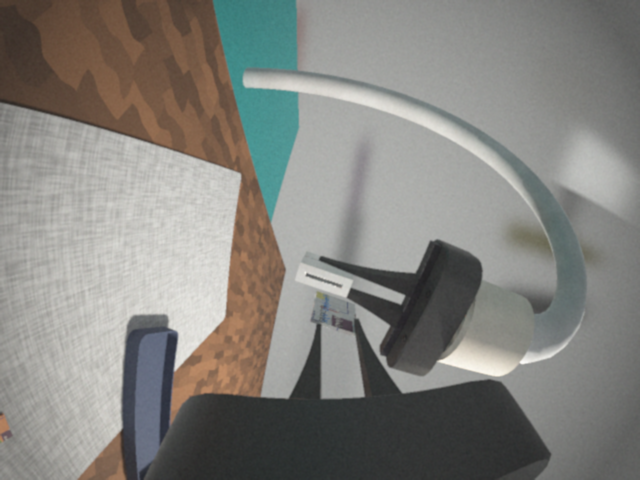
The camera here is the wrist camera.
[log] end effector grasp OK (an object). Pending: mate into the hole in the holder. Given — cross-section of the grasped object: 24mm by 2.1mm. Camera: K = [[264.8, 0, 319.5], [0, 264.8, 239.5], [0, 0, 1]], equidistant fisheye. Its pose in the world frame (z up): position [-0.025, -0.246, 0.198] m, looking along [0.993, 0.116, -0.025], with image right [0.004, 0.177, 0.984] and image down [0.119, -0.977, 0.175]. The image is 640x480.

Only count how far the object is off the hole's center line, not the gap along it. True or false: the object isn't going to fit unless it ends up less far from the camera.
True
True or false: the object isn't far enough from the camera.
False
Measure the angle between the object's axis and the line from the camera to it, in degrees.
27
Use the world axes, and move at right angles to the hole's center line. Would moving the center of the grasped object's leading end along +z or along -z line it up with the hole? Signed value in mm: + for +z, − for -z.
-9.1
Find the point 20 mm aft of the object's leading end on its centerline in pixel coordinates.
(334, 315)
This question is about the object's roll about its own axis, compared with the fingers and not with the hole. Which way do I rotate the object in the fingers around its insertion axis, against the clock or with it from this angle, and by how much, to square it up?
Against the clock, 22°
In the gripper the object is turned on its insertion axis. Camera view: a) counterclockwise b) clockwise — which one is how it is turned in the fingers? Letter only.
b
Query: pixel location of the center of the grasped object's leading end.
(335, 299)
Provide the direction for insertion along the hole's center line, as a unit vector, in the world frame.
[0.93, 0.36, 0.04]
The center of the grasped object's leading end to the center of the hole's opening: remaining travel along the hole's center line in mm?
12.4 mm
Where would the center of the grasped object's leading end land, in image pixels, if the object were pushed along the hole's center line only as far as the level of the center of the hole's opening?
(336, 290)
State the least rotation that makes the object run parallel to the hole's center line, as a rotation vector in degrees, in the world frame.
[1, -2, 0]
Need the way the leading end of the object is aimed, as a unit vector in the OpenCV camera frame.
[0.07, -0.24, 0.97]
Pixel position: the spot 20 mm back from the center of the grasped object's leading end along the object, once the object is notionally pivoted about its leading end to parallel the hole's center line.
(333, 315)
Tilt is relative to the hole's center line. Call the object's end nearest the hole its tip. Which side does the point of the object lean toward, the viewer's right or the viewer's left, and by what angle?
The viewer's left, 2°
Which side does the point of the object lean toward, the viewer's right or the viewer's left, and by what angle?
The viewer's left, 2°
